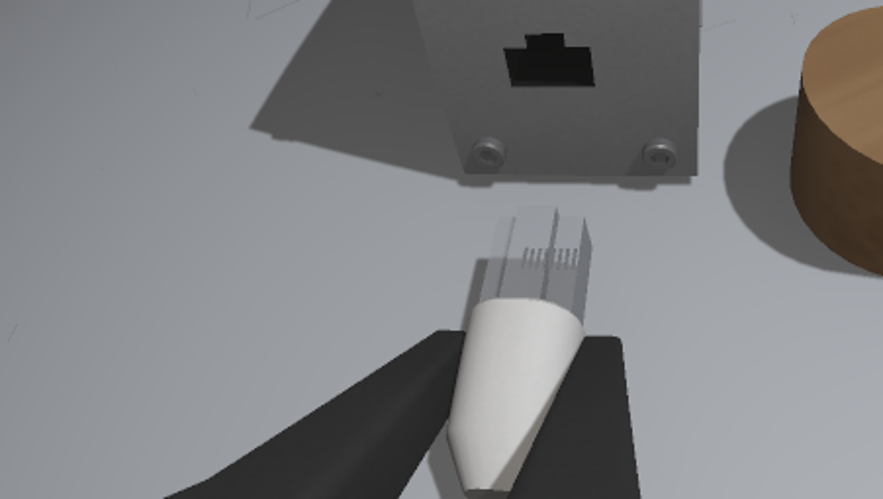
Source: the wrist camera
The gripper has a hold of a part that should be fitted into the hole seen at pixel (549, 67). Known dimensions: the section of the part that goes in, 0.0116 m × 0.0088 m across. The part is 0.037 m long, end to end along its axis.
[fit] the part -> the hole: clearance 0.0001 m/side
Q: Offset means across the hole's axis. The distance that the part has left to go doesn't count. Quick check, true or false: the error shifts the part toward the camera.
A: False
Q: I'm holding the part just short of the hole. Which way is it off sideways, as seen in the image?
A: Right.
